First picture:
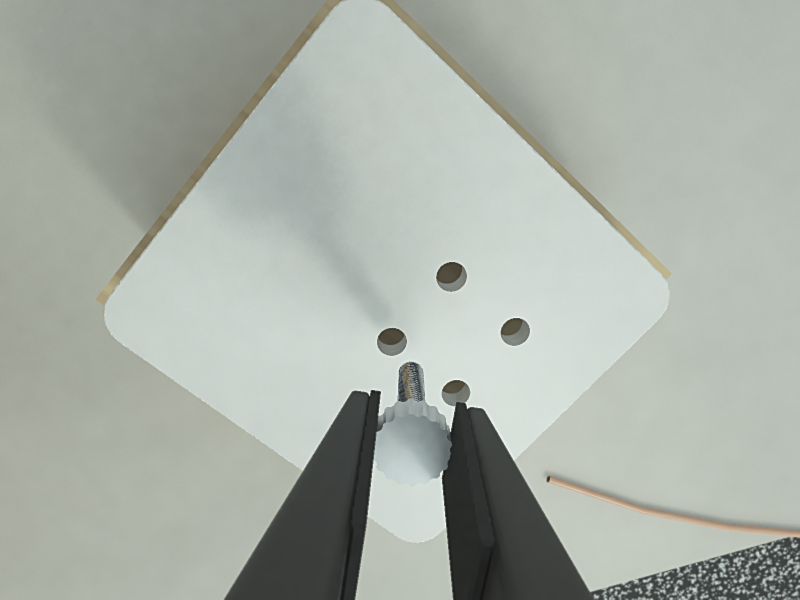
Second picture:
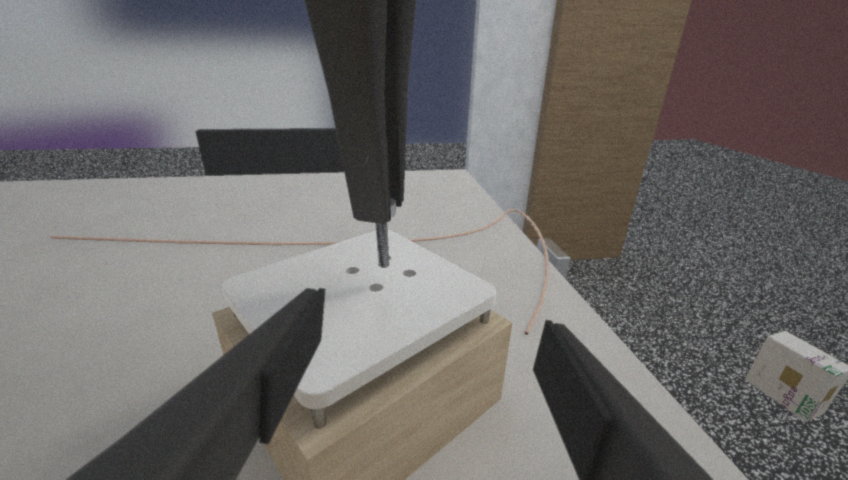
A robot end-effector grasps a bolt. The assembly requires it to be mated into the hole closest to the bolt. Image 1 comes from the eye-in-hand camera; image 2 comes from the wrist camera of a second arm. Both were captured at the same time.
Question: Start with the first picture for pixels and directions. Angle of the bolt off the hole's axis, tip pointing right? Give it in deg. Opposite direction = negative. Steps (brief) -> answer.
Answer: Tip at [411, 372]
30 mm back along its center line: [411, 437]
If it were straight, that would be at [423, 438]
The difference has a component of 11.2 px left
At about 5.4 px/mm, that's 11.2 / 5.4 = 2.1 mm
Its tail end leans asin(2.1 / 30) = 4° that way, so its tip points right
Answer: 4
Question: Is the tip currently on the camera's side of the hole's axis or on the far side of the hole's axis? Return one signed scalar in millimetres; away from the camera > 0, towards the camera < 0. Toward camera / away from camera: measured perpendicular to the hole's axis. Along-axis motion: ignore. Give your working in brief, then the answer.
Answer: The first picture: tip at [411, 372], hole at [391, 341]
The second picture: tip at [383, 265], hole at [376, 287]
Let g be the gap along the axis, d the offset away from the first picture's camera, and s the offset to the right in the first picture
s ≈ 3.5 mm
In the first picture it looks 7.7 mm out along the axis: 0.36 g + 0.93 d - 0.03 s = 7.7
In the second picture it looks 11.0 mm out along the axis: 0.84 g - 0.06 d + 0.54 s = 11.0
Solving: g = 11.1 mm, d = 4.1 mm
Answer: 4.1
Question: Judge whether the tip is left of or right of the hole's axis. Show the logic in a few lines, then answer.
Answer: Tip at [411, 372], hole at [391, 341]
Gap along the axis ≈ 11.2 mm
Pushed straight in, it lands at [407, 354]
Its miss has a component of 13.9 px right
Scale that way ≈ 3.98 px/mm
Offset = 13.9 / 3.98 = 3.5 mm
Answer: right
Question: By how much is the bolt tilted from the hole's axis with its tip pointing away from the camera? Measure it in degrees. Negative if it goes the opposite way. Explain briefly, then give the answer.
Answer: Tip at [411, 372]
30 mm back along its center line: [411, 437]
If it were straight, that would be at [423, 438]
The difference has a component of 3.1 px towards the camera
At about 4.78 px/mm, that's 3.1 / 4.78 = 0.6 mm
Its tail end leans asin(0.6 / 30) = 1° that way, so its tip points away from the camera
Answer: 1
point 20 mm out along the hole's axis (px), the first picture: [395, 374]
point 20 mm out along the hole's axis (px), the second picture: [374, 252]
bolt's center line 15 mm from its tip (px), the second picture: [382, 239]
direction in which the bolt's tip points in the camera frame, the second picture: [0.00, 0.86, 0.50]
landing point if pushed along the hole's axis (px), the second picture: [384, 283]
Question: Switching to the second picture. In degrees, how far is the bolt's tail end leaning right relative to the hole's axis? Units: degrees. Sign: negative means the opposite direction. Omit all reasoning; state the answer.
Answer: -2
